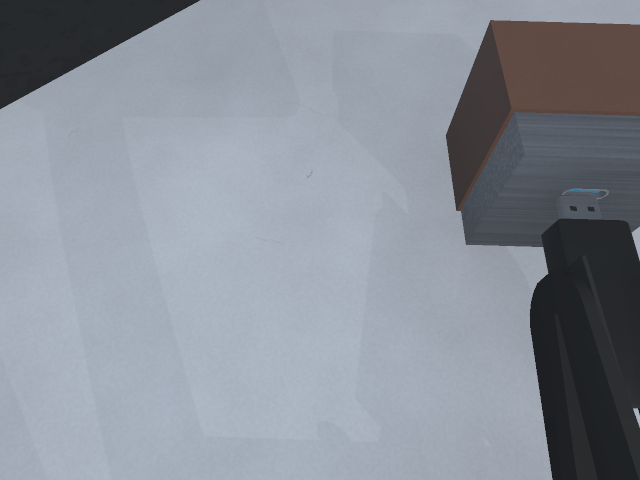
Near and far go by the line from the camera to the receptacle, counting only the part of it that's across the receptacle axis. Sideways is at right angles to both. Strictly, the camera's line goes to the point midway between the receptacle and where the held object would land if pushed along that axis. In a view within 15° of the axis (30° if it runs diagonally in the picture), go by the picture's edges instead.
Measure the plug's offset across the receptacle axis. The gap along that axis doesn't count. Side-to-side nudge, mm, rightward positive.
1.8 mm
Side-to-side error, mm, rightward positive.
-1.8 mm
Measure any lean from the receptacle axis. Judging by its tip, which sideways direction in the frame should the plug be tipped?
Left
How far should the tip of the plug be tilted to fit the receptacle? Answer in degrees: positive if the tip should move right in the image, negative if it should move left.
-2°
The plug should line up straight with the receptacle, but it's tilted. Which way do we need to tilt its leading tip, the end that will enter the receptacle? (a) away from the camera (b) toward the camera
a
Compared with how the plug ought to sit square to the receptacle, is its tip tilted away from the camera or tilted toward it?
Toward it
